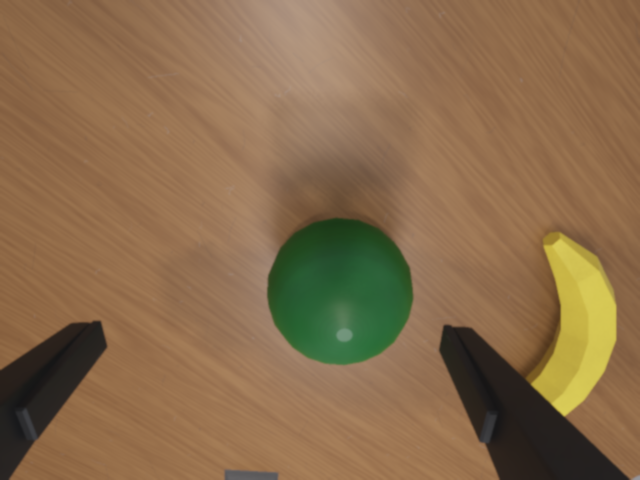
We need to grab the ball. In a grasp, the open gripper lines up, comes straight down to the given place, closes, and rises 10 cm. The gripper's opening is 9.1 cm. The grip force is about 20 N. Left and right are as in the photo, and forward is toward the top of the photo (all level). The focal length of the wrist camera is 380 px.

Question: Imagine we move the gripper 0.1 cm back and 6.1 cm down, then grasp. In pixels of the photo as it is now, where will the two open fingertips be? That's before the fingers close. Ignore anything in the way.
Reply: (179, 242) and (396, 245)

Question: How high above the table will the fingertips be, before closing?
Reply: 3.9 cm

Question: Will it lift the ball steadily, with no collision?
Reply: No.
